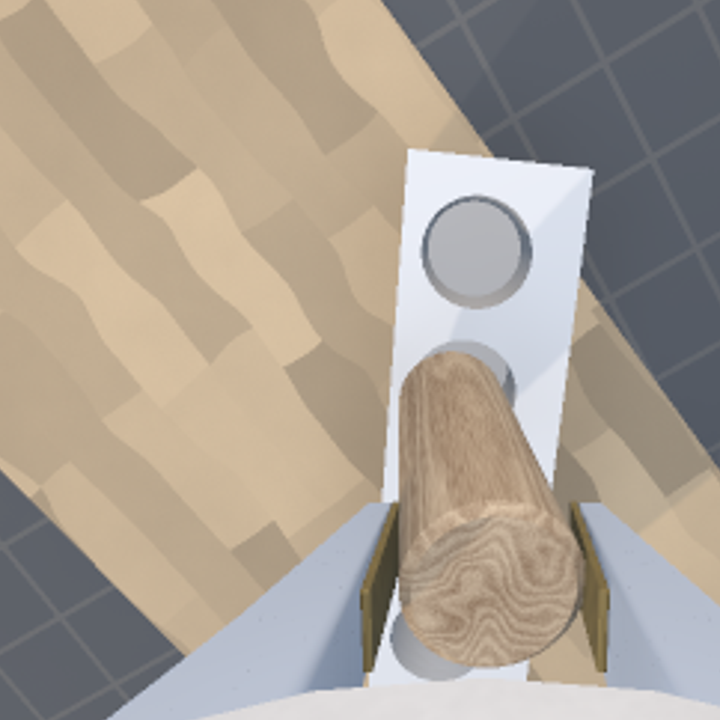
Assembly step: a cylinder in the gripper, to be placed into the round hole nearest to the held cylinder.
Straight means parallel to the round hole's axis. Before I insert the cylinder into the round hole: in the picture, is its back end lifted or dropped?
Dropped
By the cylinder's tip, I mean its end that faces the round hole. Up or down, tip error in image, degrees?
Up 4°
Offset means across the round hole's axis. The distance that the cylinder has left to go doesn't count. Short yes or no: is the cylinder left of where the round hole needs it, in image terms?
Yes
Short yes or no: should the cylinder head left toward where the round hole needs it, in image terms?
No
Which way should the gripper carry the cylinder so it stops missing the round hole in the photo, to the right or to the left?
It should carry it to the right.
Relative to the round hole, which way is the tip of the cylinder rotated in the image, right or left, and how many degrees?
Left, 4 degrees
